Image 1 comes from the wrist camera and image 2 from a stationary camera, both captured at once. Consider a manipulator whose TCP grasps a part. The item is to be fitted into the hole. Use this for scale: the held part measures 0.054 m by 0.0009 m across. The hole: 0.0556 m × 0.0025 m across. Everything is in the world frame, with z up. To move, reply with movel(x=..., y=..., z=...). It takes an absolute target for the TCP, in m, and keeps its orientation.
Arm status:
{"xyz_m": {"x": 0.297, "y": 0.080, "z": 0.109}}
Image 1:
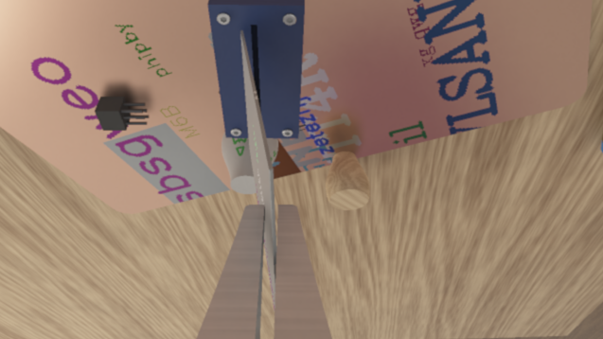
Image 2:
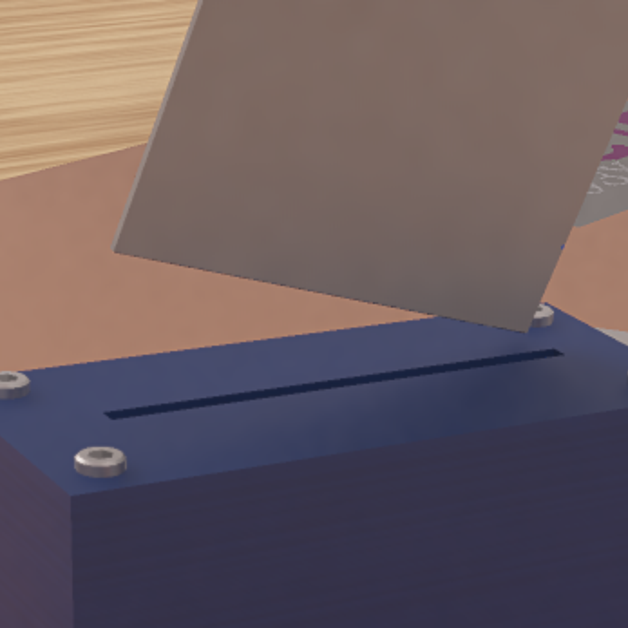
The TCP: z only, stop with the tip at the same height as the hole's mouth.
movel(x=0.297, y=0.080, z=0.100)
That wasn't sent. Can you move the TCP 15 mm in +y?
movel(x=0.297, y=0.095, z=0.109)
